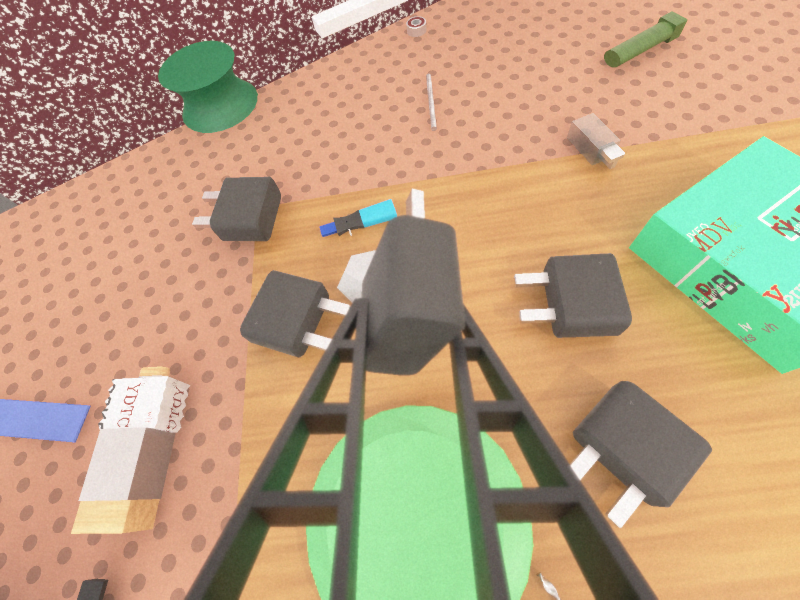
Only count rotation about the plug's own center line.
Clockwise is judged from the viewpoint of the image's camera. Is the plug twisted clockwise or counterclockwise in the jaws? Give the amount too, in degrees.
Clockwise, 17.7°

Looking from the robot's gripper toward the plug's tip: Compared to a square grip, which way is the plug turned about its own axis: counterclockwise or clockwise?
Clockwise

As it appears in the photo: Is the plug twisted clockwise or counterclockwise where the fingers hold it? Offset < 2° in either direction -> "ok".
Clockwise

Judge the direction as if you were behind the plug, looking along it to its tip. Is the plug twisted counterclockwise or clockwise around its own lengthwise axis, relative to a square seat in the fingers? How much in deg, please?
Clockwise, 17.7°

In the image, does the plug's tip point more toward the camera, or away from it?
Away
